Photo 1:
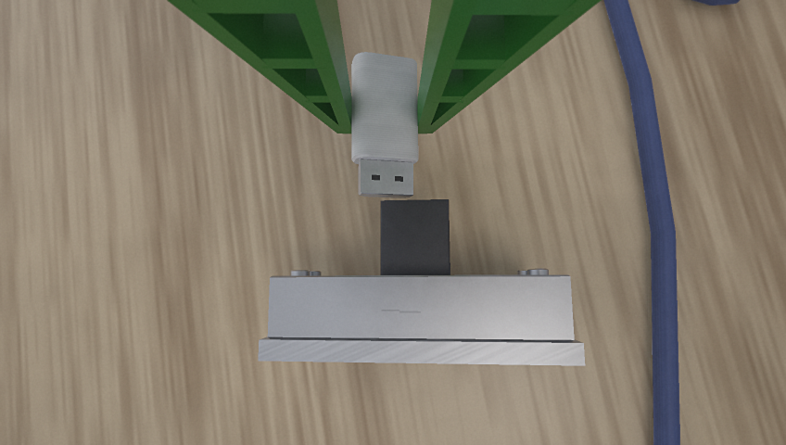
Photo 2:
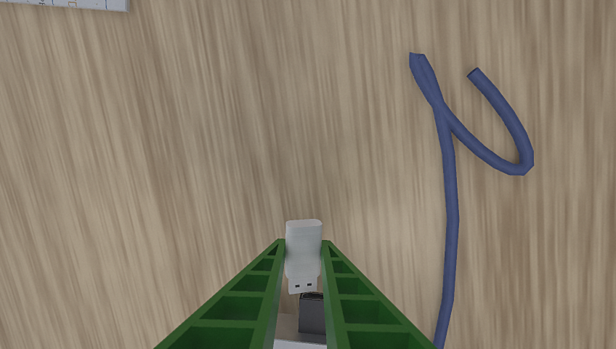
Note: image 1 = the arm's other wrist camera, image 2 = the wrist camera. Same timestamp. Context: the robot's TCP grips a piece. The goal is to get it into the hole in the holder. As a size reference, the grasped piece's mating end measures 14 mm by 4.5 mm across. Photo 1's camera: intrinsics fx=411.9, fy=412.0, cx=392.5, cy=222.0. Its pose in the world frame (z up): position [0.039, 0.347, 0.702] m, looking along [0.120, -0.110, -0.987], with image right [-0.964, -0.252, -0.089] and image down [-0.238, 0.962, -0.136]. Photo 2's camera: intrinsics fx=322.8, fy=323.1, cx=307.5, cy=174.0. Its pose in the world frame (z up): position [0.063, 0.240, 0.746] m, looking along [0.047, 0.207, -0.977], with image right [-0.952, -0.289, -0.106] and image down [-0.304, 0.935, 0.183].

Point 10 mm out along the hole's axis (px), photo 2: x=317, y=277
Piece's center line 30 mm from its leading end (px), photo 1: x=384, y=85
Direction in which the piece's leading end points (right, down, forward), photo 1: [0.01, 0.99, -0.10]
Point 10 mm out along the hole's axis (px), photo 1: x=414, y=164
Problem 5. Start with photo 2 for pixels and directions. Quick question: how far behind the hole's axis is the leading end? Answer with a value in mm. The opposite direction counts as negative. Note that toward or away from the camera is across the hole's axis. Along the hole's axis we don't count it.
1.4
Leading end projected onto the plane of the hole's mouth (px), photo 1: x=385, y=203
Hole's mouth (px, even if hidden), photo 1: x=414, y=202
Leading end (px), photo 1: x=385, y=196
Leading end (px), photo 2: x=302, y=290
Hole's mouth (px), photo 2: x=317, y=296
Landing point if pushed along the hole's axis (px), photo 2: x=301, y=294
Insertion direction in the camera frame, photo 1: [0.00, 0.99, -0.14]
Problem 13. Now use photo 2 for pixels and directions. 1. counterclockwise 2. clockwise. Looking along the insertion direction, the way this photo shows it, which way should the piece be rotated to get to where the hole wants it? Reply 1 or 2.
2
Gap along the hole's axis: 2.0 mm
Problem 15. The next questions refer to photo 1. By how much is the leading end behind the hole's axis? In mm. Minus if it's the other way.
1.3
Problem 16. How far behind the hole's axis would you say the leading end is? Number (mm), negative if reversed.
1.3
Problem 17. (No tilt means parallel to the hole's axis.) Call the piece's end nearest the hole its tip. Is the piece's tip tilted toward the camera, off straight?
No.
